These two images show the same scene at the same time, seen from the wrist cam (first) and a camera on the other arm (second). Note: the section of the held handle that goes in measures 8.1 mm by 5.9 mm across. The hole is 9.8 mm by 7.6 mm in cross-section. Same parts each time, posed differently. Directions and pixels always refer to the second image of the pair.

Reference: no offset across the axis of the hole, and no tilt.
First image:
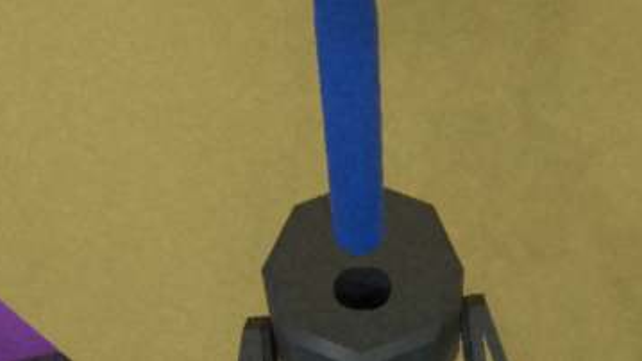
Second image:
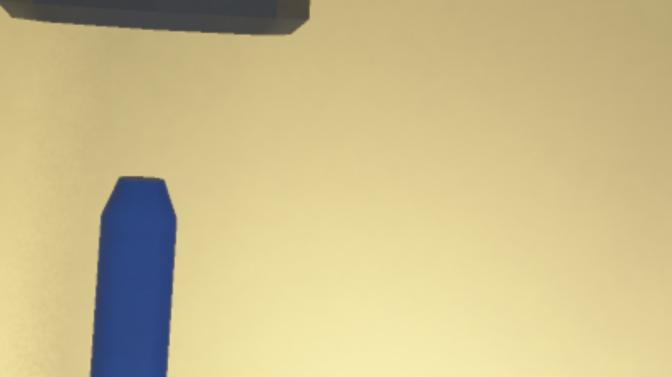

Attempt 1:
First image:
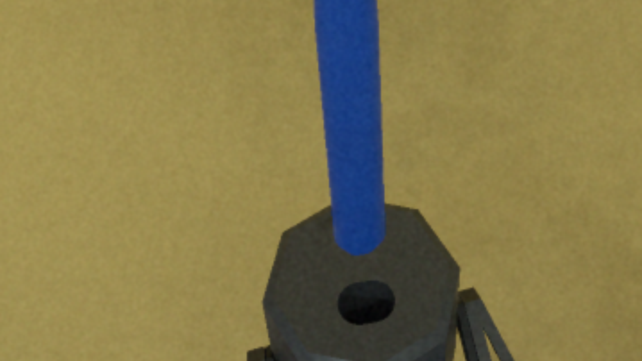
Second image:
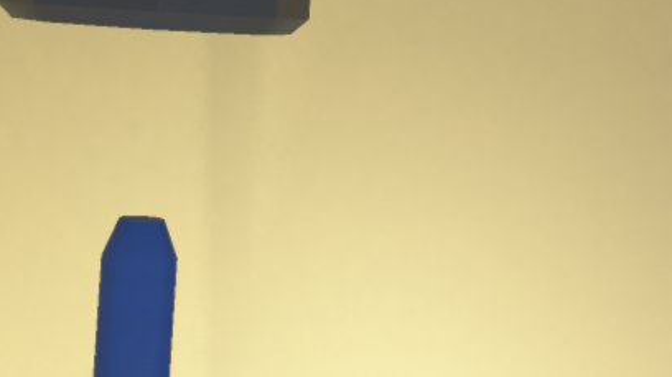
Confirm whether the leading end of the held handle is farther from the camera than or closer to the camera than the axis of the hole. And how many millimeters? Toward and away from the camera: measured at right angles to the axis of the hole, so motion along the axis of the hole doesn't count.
farther, 0.5 mm

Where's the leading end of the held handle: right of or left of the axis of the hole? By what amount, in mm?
right, 0.3 mm

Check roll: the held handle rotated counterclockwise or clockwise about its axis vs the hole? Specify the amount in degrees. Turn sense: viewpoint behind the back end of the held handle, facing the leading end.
0°

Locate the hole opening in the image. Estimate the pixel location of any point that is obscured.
(151, 27)
